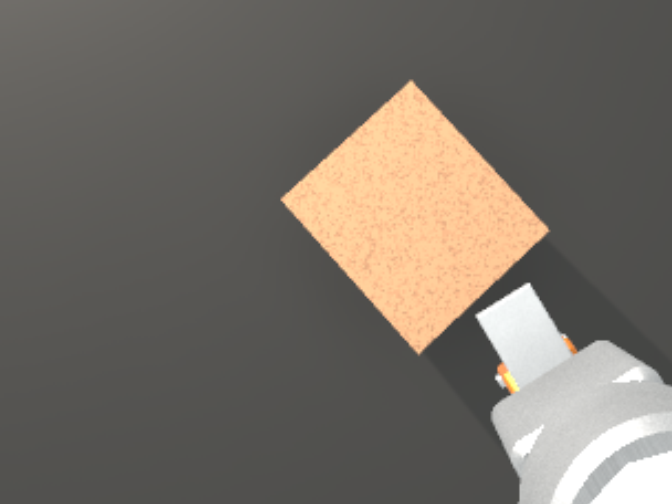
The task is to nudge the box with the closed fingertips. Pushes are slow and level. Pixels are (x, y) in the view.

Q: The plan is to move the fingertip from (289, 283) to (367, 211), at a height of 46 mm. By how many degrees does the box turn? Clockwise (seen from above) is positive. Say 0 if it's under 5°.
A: 11
